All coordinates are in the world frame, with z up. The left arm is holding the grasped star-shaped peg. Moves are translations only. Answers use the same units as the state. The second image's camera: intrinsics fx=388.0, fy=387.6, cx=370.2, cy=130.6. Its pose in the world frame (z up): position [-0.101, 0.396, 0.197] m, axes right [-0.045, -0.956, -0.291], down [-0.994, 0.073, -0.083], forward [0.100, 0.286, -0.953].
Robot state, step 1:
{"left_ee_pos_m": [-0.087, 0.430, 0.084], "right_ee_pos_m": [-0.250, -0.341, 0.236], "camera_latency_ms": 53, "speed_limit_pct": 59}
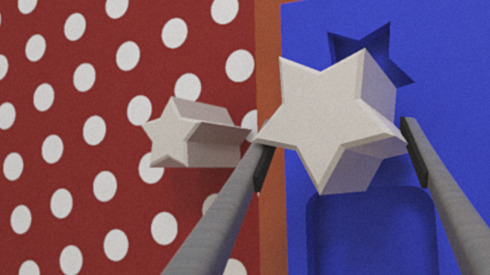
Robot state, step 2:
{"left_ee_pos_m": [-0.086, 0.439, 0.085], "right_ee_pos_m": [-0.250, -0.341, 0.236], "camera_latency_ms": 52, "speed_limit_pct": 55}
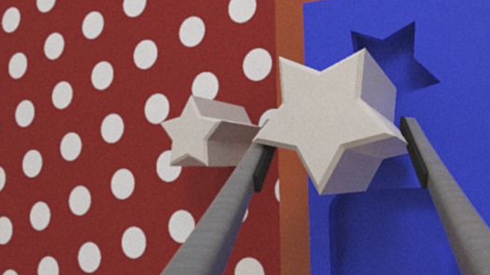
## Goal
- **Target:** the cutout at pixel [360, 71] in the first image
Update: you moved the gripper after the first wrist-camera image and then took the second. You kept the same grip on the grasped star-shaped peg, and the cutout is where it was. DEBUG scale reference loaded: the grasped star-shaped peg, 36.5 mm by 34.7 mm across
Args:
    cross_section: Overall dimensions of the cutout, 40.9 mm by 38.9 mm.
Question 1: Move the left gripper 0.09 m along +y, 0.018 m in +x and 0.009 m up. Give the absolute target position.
[-0.068, 0.529, 0.094]

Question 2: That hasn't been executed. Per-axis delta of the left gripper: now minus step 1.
[0.001, 0.009, 0.001]

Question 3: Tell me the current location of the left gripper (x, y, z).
[-0.086, 0.439, 0.085]
